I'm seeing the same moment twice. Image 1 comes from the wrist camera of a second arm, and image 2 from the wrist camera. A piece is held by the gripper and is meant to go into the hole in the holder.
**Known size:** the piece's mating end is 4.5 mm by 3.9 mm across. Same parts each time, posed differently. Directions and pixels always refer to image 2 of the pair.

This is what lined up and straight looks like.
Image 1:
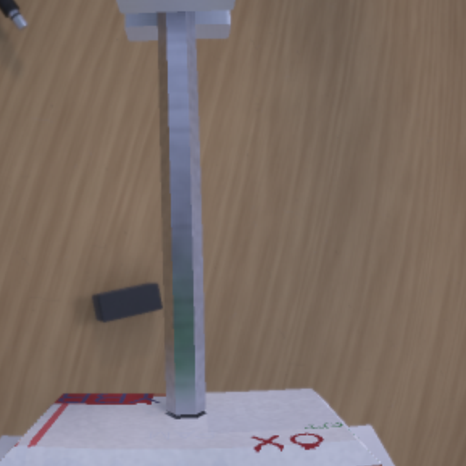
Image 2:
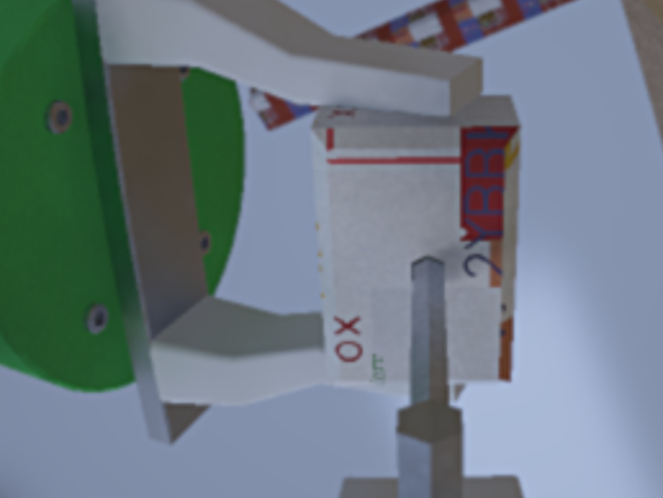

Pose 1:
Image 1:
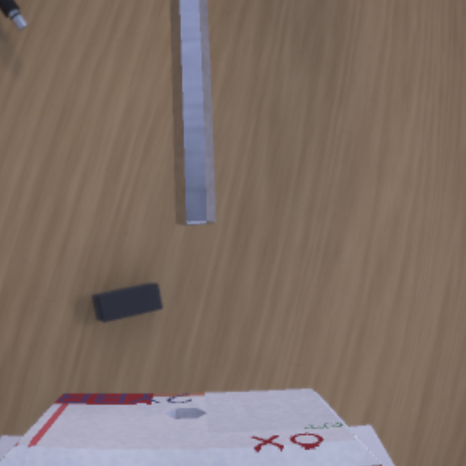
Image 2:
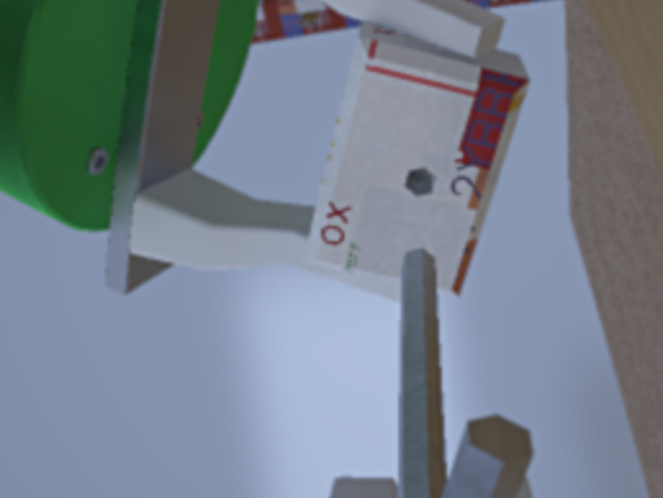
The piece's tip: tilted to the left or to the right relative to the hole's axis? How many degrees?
0.0 degrees
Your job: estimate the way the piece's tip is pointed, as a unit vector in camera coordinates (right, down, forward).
[-0.04, -0.40, 0.92]
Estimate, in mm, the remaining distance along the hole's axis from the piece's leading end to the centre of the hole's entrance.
21.8 mm

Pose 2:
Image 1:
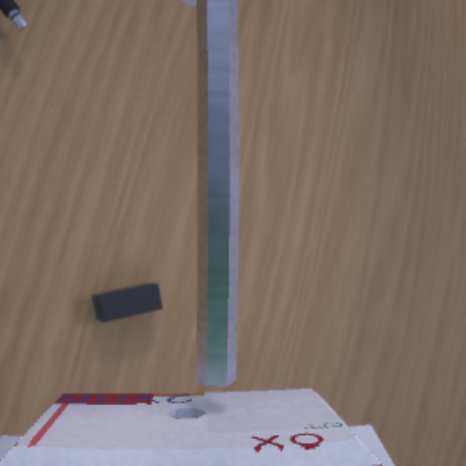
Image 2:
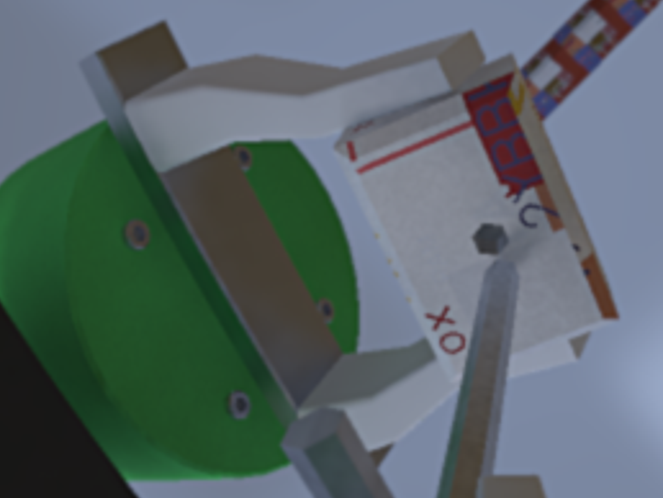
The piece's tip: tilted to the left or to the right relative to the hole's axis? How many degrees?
5.6 degrees right
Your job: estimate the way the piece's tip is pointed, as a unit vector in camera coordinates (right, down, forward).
[0.13, -0.36, 0.92]
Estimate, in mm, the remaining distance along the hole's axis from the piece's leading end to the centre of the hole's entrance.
3.7 mm
